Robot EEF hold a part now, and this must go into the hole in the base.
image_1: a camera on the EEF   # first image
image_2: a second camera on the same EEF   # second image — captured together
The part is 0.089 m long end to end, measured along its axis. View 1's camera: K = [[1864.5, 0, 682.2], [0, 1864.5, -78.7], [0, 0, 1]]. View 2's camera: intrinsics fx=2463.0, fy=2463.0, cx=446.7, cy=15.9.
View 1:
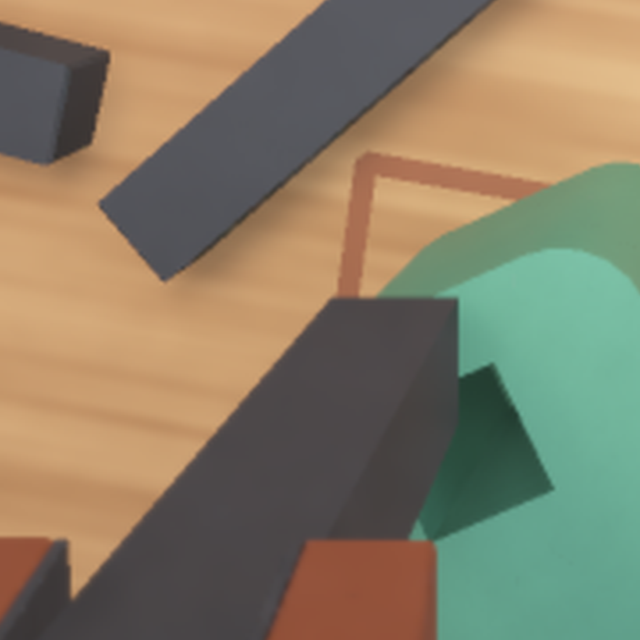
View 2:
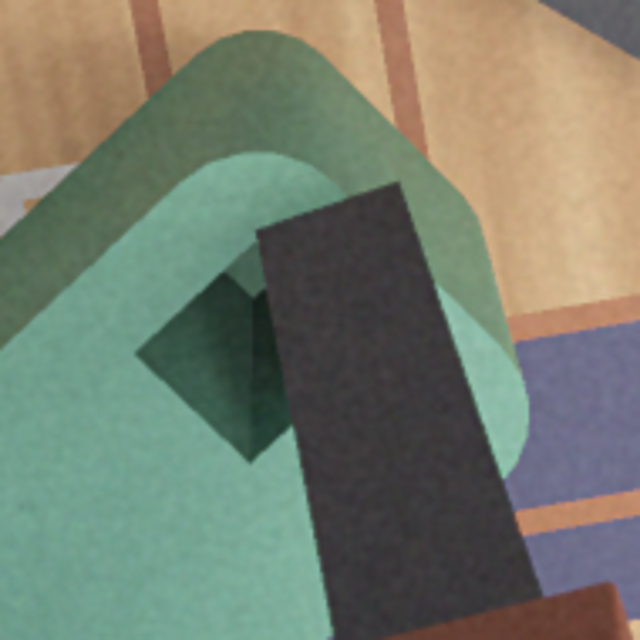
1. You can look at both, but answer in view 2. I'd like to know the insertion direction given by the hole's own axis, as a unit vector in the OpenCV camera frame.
[-0.07, -0.23, 0.97]

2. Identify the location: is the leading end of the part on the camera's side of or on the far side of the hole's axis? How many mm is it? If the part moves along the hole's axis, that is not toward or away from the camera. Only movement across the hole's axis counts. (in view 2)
camera's side, 7 mm

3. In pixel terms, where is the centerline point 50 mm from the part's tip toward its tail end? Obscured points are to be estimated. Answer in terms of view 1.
[256, 586]

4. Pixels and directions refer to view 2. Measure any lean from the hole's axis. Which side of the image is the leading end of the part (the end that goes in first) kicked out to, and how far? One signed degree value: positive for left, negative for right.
4.5°

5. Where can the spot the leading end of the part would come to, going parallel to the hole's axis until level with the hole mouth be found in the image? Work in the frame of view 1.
[403, 349]

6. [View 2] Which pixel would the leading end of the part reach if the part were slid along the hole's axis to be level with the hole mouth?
[348, 255]

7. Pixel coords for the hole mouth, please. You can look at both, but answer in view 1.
[461, 453]

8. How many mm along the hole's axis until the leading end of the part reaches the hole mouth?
3 mm

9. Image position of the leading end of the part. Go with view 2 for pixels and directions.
[349, 267]

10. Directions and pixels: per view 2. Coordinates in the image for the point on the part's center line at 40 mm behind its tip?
[429, 563]

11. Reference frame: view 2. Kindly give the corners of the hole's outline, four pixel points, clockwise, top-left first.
[133, 353], [253, 242], [370, 355], [250, 464]

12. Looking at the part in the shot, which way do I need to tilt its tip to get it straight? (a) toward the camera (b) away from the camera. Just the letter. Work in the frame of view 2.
b

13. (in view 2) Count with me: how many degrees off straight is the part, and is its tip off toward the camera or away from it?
4.8 degrees, toward the camera.

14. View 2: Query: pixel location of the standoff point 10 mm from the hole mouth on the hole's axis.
[251, 408]

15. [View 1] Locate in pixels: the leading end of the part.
[395, 358]

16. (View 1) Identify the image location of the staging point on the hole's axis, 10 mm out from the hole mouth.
[433, 498]

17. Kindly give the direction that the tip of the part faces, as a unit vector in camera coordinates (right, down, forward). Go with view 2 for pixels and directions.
[-0.15, -0.31, 0.94]

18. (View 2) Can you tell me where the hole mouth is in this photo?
[252, 354]

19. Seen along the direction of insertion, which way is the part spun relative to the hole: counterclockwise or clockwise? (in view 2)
It's spun clockwise.

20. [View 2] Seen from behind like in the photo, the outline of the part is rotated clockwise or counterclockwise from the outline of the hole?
clockwise
